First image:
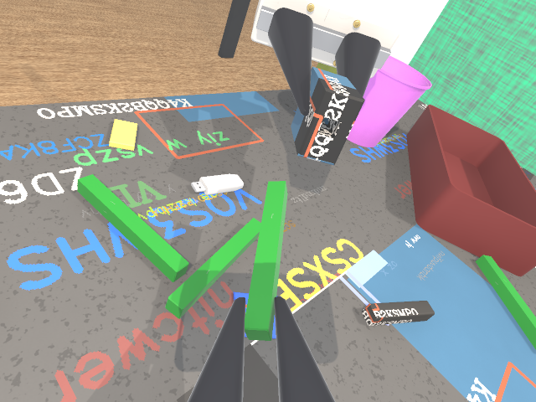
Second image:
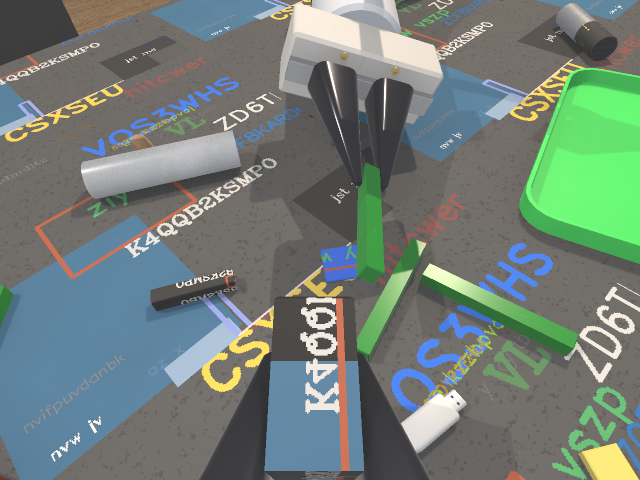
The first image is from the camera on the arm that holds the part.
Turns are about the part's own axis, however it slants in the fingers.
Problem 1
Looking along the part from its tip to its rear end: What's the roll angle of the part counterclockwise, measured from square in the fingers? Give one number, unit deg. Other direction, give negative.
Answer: -9
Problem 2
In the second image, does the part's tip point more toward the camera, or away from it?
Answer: toward
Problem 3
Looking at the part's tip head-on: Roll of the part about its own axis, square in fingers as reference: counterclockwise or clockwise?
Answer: clockwise
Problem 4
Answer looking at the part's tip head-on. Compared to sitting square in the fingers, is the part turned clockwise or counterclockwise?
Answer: clockwise
